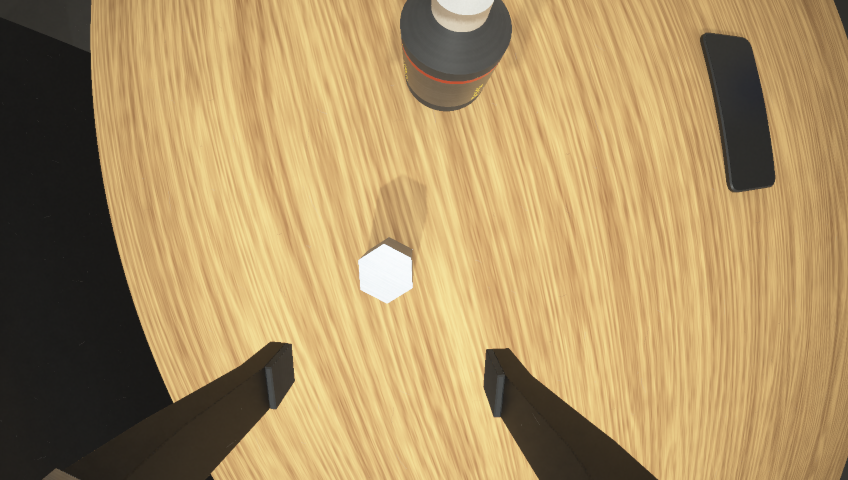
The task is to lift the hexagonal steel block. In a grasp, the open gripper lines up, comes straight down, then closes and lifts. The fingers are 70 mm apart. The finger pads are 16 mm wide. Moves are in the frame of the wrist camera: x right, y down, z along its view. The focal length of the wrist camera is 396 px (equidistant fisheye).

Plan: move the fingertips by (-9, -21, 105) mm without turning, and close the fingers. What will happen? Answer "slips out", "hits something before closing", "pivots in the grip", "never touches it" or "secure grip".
never touches it

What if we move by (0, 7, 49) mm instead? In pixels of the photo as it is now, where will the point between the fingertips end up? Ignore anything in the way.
(396, 349)

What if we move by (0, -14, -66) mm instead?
(355, 406)

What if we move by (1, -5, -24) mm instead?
(381, 377)

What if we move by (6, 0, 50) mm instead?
(409, 335)
